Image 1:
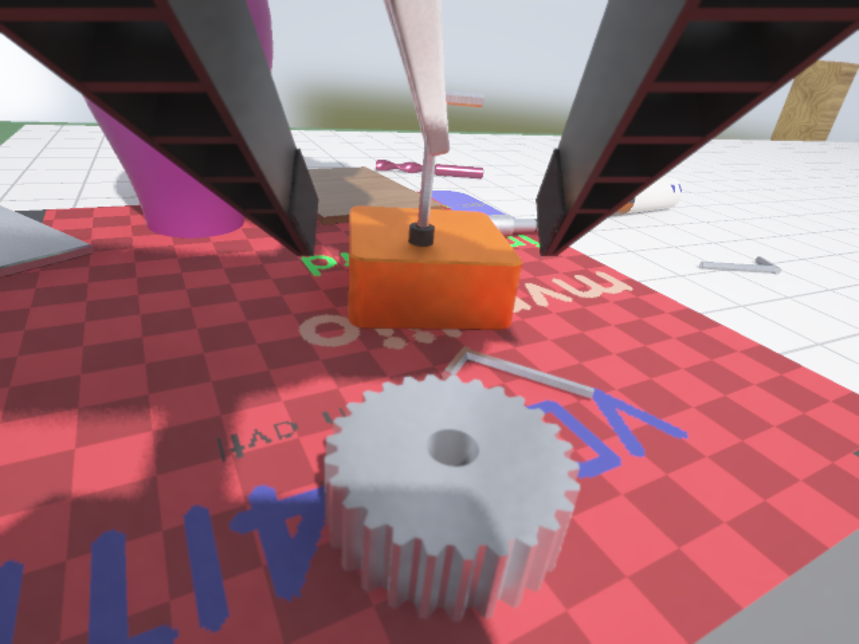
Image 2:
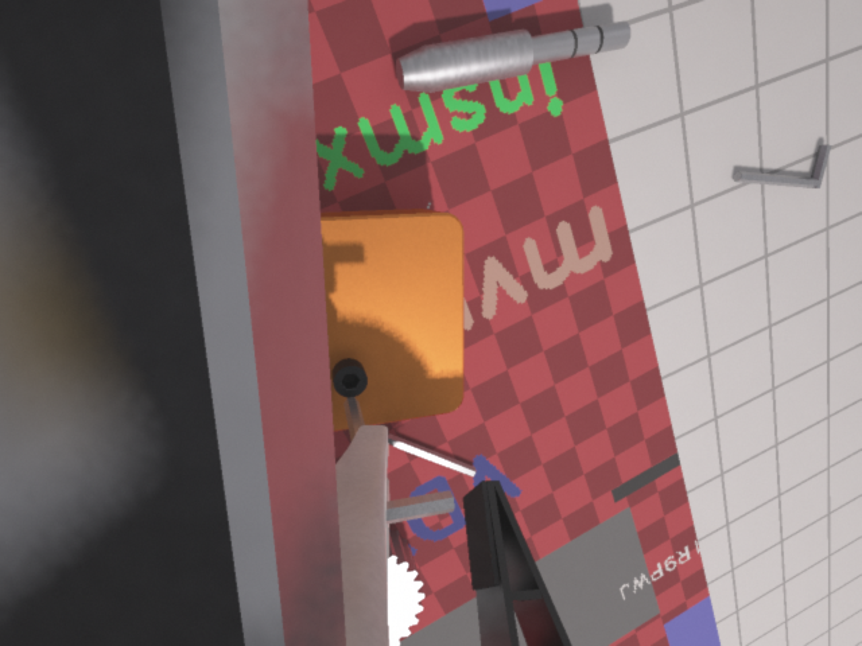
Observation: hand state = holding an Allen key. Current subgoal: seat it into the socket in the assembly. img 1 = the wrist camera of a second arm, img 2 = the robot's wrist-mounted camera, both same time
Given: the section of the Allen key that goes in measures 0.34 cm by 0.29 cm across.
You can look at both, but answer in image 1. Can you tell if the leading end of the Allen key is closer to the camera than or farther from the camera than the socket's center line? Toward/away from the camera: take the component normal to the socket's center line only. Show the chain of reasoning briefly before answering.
Image 1: leading end at (423, 225), socket at (422, 226)
Image 2: leading end at (351, 402), socket at (350, 382)
Let g be the gap along the axis, d the offset away from image 1's camera, and s the offset to the right in image 1
s ≈ 0.2 mm
In image 1 it looks 0.1 mm out along the axis: 0.95 g + 0.31 d = 0.1
In image 2 it looks 4.4 mm out along the axis: 0.41 g - 0.86 d + 0.3 s = 4.4
Solving: g = 1.5 mm, d = -4.3 mm
Answer: closer
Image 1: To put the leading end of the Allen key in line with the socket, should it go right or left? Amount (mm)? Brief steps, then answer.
Leading end at (423, 225), socket at (422, 226)
Gap along the axis ≈ 1.5 mm
Pushed straight in, it lands at (422, 230)
Its miss has a component of 0.8 px right
Scale that way ≈ 3.39 px/mm
Offset = 0.8 / 3.39 = 0.2 mm
Answer: left, 0.2 mm
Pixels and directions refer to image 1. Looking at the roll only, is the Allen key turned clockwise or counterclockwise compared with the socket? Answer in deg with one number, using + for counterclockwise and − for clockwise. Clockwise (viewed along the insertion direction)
-2
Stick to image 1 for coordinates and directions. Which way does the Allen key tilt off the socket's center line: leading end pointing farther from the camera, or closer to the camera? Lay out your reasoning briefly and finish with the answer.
Leading end at (423, 225)
10 mm back along its center line: (426, 192)
If it were straight, that would be at (426, 191)
The difference has a component of 0.7 px closer to the camera
At about 0.92 px/mm, that's 0.7 / 0.92 = 0.8 mm
Its rear end leans asin(0.8 / 10) = 5° that way, so its leading end points farther from the camera
Answer: farther
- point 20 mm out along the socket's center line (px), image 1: (428, 157)
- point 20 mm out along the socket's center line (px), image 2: (363, 424)
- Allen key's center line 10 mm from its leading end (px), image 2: (356, 427)
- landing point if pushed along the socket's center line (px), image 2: (350, 399)
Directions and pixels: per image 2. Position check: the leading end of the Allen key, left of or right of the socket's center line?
left
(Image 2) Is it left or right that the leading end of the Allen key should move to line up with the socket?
right
